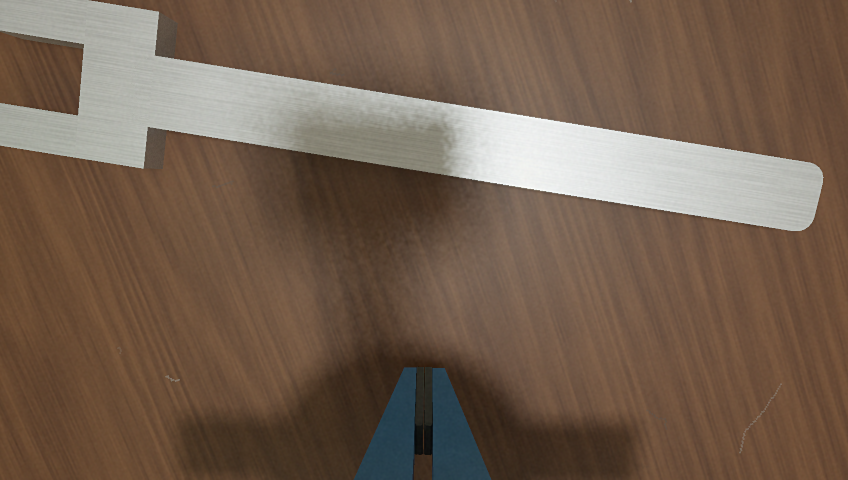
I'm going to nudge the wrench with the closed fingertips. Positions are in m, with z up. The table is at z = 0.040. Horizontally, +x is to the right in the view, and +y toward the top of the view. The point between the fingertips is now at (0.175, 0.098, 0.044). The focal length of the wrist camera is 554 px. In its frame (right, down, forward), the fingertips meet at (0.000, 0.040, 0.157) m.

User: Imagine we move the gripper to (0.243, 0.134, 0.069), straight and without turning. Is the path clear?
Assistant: Yes

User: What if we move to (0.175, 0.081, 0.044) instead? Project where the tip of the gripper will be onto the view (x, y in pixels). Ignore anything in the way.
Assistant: (425, 437)
